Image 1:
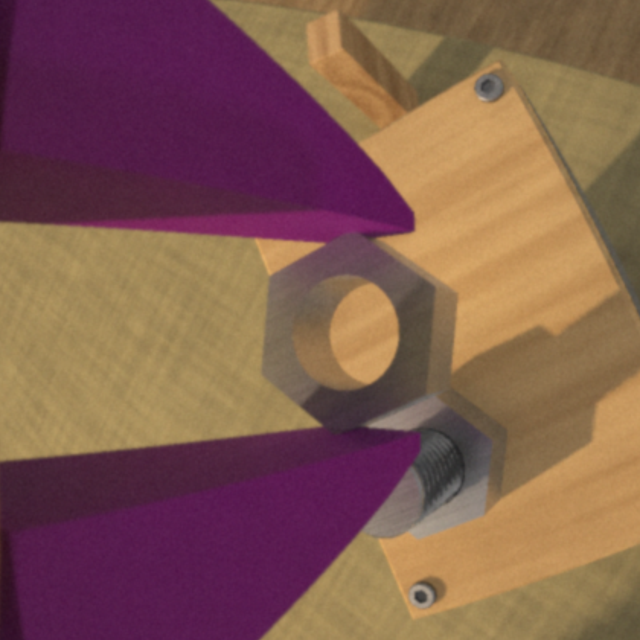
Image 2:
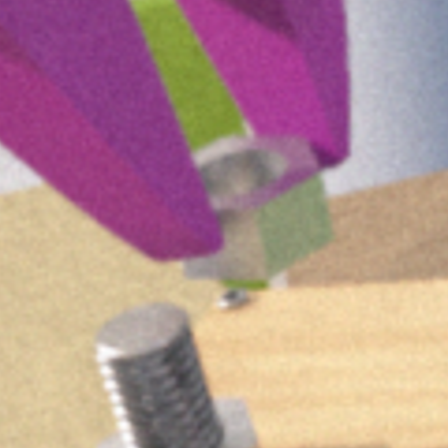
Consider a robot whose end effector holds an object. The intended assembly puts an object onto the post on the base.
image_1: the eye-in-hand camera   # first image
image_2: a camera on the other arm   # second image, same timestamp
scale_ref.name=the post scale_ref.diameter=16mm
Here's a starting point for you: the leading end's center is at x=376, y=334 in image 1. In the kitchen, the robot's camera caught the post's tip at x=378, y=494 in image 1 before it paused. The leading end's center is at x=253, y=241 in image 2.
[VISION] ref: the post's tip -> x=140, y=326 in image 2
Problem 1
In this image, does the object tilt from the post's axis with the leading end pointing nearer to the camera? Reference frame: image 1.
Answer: No

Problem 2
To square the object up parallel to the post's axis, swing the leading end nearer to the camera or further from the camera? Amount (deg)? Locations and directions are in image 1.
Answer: 4 degrees nearer

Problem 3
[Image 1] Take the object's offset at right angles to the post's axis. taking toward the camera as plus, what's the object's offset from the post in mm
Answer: +8.4 mm

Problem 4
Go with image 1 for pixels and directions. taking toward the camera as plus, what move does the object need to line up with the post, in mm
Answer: -8.4 mm

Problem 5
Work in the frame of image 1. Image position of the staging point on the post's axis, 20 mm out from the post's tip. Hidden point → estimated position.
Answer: x=321, y=525

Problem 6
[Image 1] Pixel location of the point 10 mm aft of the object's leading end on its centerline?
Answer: x=353, y=333

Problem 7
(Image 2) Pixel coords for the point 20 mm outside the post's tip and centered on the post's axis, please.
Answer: x=107, y=219

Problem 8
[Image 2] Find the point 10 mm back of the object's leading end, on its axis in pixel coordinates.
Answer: x=242, y=190

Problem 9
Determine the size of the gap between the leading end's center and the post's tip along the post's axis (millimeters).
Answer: 1.1

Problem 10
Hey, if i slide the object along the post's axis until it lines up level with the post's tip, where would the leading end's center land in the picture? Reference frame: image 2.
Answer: x=254, y=247

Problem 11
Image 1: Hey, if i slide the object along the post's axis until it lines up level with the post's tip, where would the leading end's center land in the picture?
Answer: x=379, y=333
